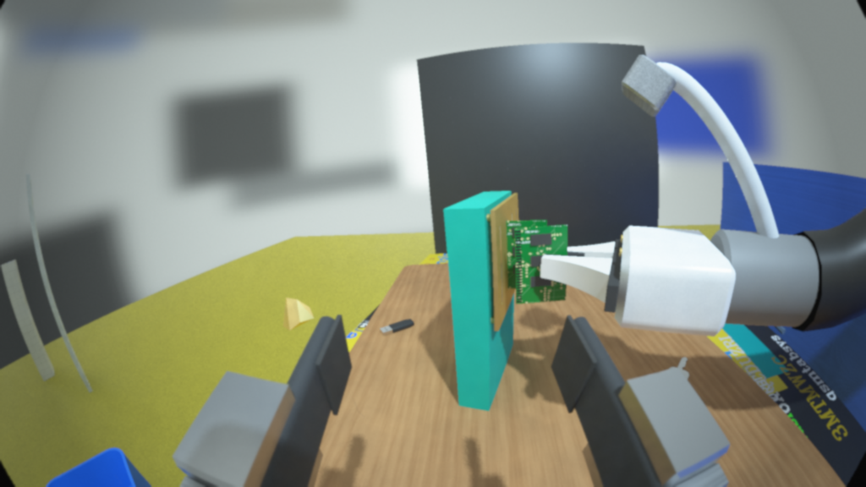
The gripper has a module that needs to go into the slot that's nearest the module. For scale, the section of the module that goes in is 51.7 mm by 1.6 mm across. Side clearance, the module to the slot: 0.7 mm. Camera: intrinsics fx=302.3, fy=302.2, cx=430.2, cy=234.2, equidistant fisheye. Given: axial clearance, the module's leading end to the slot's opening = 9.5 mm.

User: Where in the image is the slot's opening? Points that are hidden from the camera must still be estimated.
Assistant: (501, 266)
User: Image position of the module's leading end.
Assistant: (515, 267)
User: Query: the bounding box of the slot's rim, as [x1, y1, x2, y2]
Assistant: [499, 226, 502, 303]
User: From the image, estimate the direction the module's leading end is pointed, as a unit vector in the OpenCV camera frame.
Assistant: [-0.98, 0.06, 0.18]
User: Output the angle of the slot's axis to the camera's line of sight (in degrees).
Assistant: 78.9
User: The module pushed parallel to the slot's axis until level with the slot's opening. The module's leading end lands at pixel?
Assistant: (501, 267)
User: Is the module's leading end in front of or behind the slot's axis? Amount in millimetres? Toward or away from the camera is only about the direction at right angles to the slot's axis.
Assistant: Unclear from this view: probably between 8.0 mm in front and 7.0 mm behind. A closer look or another angle would help.
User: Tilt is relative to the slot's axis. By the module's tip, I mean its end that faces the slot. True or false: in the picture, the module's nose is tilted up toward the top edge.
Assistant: False
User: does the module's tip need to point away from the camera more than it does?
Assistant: yes
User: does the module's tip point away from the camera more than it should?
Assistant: no
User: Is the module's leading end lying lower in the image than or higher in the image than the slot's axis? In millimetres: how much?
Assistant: 0.3 mm lower
